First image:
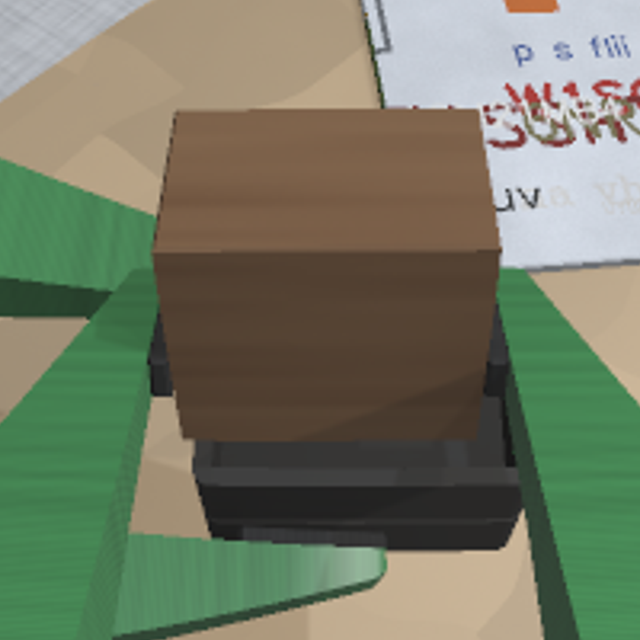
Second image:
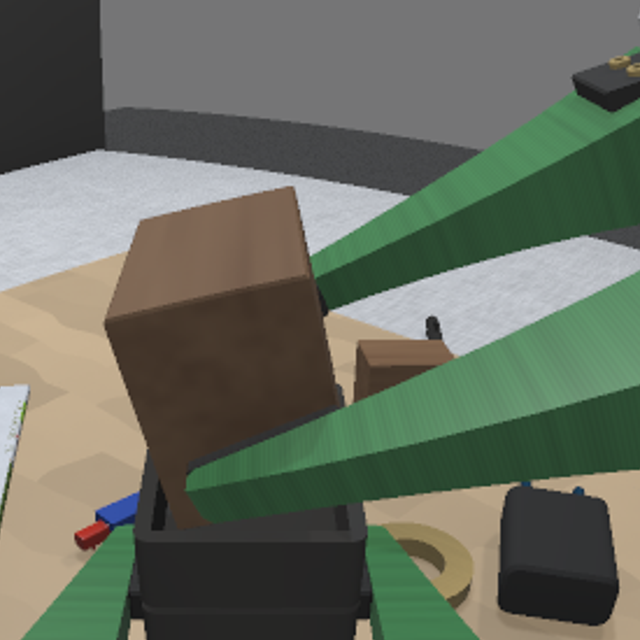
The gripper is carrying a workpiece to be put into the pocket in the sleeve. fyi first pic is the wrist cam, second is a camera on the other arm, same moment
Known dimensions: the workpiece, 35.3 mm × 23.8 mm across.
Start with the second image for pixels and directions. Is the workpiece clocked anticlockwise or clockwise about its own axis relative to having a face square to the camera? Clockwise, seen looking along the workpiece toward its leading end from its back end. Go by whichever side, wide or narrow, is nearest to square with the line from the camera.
Clockwise
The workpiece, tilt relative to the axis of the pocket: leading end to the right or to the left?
Right
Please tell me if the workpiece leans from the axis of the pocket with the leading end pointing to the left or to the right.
Right
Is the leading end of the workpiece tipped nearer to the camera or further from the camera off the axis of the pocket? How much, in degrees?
Further, 0.7°
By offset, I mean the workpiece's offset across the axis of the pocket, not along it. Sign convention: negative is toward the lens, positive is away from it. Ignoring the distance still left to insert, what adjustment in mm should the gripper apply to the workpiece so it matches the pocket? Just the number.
4.7
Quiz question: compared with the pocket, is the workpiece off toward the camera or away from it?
Toward it
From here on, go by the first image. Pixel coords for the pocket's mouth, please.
(365, 371)
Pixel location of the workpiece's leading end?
(329, 367)
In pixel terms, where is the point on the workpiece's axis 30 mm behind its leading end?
(326, 186)
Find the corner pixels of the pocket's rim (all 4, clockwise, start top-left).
(221, 282), (504, 282), (520, 466), (211, 467)
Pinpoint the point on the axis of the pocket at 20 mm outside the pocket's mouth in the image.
(369, 292)
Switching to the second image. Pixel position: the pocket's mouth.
(250, 450)
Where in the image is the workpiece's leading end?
(264, 440)
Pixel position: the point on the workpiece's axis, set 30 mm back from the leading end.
(213, 256)
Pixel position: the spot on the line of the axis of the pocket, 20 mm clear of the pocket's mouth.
(250, 335)
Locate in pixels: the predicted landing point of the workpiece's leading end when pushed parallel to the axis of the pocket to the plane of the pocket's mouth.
(263, 468)
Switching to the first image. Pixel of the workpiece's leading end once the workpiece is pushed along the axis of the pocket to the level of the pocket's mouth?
(329, 385)
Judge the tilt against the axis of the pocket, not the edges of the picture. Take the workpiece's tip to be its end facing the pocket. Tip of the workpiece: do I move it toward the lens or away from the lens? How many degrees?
Away from the lens, 13.1°
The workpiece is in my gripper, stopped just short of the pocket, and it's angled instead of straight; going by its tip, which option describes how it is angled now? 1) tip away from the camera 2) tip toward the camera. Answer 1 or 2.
2
